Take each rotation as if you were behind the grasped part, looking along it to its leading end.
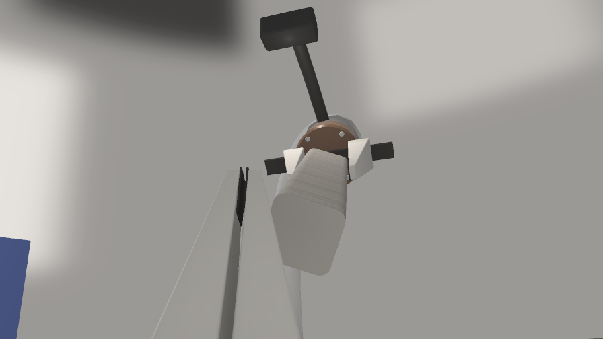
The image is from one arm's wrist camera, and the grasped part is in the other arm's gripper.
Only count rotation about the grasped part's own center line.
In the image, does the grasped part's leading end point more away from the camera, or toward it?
Toward
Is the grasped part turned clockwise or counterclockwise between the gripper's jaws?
Counterclockwise
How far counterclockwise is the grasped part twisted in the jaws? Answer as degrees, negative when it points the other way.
25
